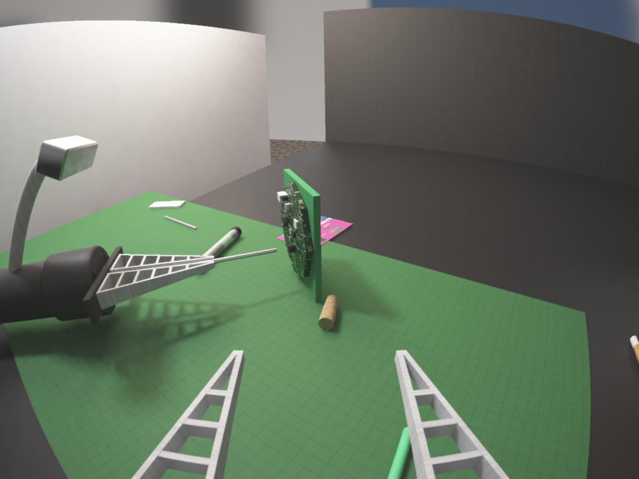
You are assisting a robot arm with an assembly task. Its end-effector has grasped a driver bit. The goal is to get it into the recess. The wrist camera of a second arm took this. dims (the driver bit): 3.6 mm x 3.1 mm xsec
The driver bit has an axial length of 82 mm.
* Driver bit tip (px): [276, 250]
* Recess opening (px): [288, 248]
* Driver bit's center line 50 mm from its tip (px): [219, 260]
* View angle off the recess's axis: 78 deg
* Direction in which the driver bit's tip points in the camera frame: [0.89, -0.16, 0.42]

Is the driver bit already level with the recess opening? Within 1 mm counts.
No
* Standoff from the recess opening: 11.3 mm
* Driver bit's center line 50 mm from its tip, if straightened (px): [219, 259]

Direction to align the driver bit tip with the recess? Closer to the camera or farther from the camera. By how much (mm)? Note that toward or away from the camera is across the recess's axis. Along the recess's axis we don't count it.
Unclear from this view: somewhere between 2.0 mm closer and 16.0 mm farther. I'd look again from closer, or from another side.
